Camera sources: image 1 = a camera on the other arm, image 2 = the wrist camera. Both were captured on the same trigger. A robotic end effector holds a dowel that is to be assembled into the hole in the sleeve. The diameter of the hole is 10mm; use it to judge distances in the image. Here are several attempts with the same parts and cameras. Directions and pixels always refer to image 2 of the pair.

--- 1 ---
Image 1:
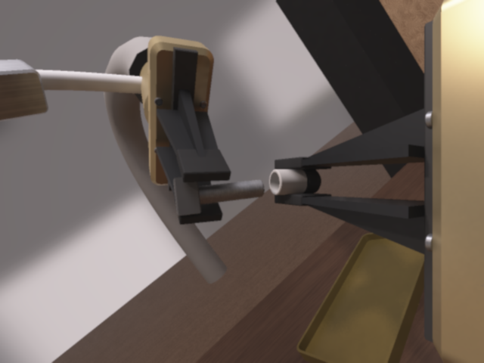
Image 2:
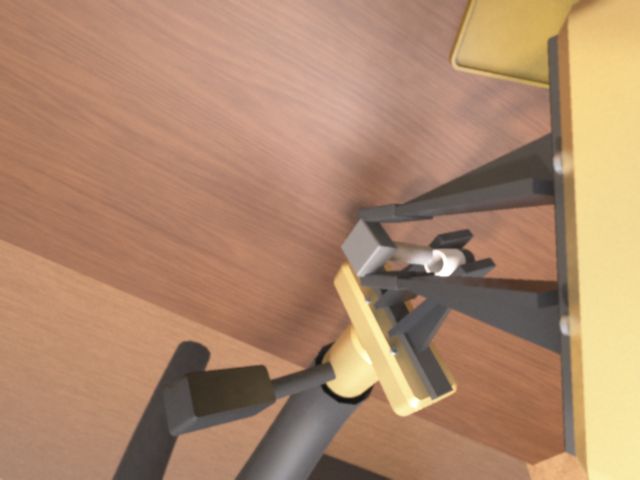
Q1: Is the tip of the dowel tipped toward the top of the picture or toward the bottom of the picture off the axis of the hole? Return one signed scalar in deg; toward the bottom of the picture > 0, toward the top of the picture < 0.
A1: 6

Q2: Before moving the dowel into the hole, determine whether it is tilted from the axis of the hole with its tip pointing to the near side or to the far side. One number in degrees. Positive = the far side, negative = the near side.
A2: 2

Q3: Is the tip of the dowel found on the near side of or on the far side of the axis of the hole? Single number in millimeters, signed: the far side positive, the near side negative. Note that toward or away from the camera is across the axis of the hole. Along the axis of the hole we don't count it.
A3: -0.6
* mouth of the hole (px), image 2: (434, 262)

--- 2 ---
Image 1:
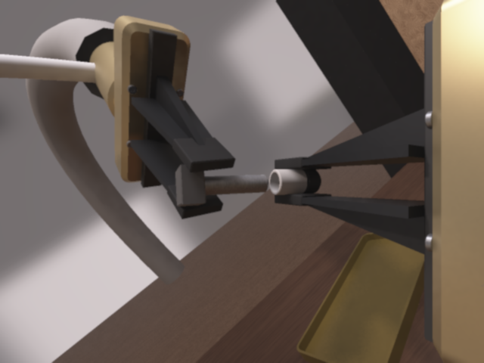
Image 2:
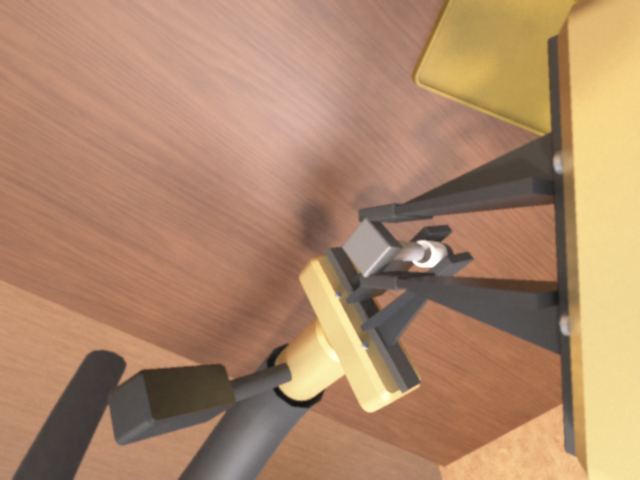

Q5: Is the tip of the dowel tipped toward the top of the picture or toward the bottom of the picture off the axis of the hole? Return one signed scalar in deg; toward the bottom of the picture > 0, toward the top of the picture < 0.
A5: 0

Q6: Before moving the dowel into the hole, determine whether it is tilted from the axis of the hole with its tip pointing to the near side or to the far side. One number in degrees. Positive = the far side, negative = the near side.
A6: 0

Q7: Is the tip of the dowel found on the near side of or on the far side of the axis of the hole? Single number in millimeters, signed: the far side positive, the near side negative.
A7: 0.2
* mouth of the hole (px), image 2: (421, 253)

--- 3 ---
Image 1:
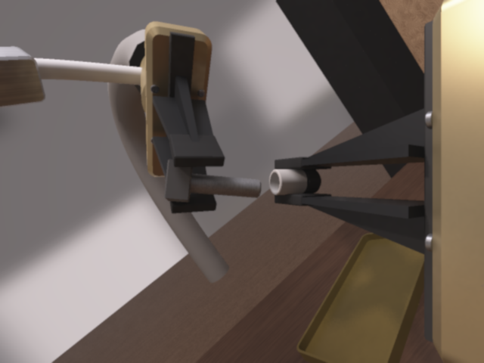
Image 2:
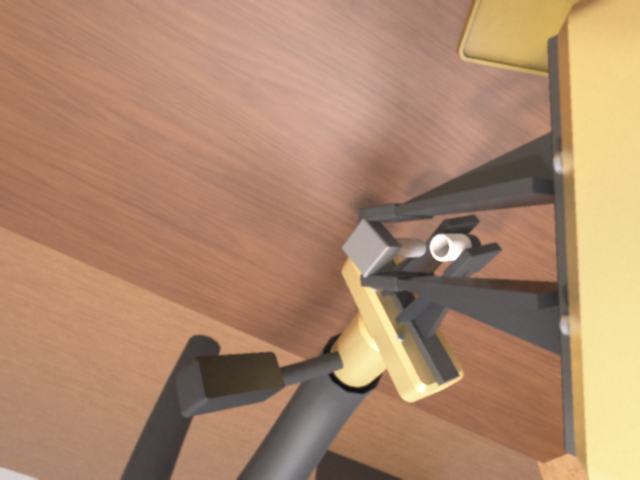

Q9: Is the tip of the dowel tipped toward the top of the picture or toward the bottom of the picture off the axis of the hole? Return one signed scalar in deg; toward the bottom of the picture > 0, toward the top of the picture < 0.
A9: 1

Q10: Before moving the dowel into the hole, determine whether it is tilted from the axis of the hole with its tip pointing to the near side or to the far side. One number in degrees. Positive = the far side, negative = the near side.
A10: 12

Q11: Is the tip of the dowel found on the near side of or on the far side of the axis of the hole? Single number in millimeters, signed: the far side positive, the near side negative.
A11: 4.5
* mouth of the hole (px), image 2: (440, 247)
